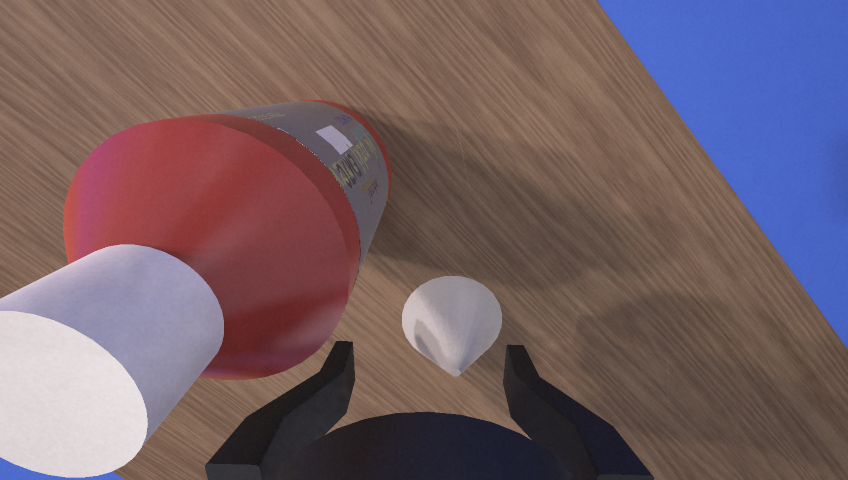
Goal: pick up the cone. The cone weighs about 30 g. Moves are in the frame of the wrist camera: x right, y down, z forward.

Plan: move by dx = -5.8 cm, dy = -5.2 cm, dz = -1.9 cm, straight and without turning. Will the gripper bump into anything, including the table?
Yes

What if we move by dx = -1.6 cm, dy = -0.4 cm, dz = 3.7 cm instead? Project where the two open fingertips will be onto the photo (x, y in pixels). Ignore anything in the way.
[336, 332] and [460, 334]

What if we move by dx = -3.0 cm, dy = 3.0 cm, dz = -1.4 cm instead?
[272, 449] and [434, 453]

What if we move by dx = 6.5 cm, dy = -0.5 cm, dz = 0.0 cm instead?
[506, 350] and [658, 354]

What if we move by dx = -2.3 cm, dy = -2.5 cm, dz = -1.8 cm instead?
[285, 311] and [452, 314]

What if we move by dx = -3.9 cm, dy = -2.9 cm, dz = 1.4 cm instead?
[276, 289] and [414, 291]

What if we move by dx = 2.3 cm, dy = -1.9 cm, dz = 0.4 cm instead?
[407, 314] and [554, 317]

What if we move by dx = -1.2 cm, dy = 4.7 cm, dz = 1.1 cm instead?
[332, 457] and [473, 461]
